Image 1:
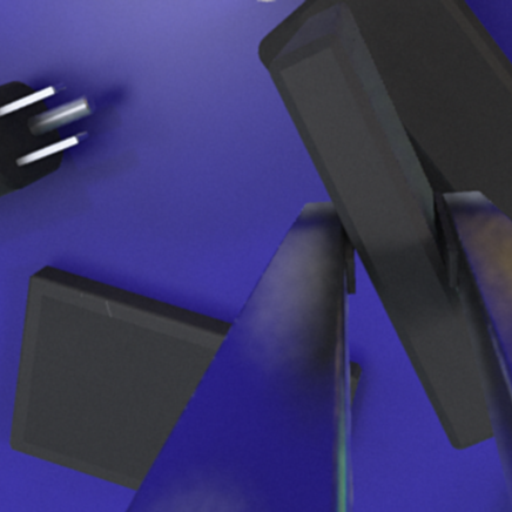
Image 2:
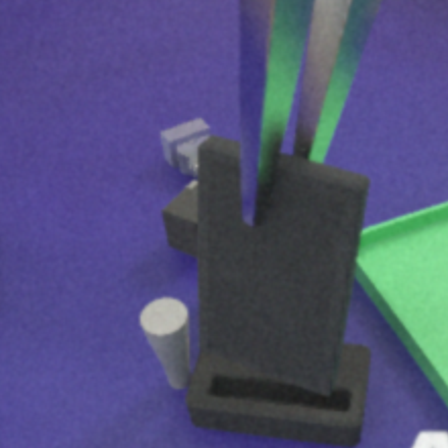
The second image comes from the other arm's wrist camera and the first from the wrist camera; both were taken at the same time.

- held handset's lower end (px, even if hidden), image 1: (382, 135)
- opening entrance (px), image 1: (392, 153)
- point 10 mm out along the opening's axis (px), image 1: (386, 163)
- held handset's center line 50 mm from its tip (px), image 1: (389, 183)
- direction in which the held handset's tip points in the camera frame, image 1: [0.01, -0.32, 0.95]
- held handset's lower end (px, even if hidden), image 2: (266, 367)
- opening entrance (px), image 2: (279, 392)
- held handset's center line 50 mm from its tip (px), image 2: (273, 270)
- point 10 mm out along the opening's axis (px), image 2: (278, 378)
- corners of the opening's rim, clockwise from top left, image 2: (213, 373), (351, 390), (348, 411), (207, 393)
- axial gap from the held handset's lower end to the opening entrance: 0.0111 m
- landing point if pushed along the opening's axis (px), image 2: (267, 383)
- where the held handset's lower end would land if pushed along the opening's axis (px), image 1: (390, 124)
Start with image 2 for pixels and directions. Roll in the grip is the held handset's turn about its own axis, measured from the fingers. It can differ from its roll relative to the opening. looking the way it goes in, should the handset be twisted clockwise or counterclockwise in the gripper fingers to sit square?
clockwise
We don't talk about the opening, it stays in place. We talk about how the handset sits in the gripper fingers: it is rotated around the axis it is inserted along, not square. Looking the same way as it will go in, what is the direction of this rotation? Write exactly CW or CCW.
CCW
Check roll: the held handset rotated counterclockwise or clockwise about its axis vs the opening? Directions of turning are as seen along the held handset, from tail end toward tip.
clockwise
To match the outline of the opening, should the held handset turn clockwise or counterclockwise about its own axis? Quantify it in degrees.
counterclockwise, 14 degrees
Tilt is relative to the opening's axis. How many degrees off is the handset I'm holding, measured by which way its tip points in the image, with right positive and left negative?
-7°
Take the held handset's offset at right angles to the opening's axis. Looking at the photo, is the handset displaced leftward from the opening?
Yes
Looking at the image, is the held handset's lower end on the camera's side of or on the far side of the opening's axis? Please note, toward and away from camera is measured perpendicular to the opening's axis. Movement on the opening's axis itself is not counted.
far side
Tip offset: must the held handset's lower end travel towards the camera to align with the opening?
yes
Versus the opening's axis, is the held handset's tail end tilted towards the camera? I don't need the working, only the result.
no
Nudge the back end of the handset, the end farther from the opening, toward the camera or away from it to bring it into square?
Toward the camera
